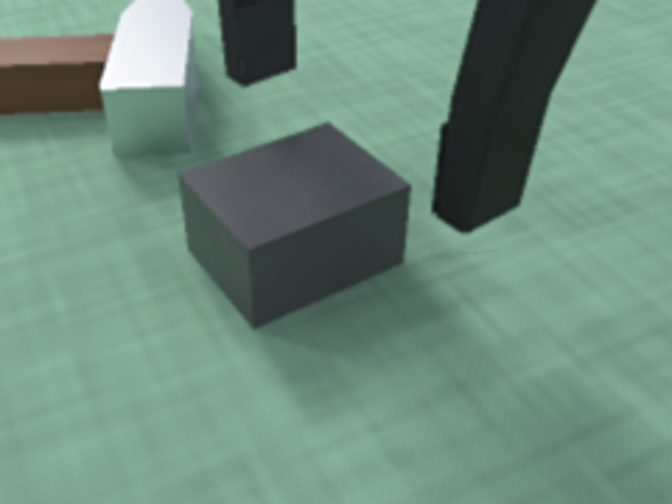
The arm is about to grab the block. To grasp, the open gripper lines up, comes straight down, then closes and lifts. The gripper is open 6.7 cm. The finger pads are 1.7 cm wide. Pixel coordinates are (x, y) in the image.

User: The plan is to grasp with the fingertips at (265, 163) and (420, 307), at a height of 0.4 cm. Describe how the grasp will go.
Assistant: It's held firmly, and lifts cleanly.
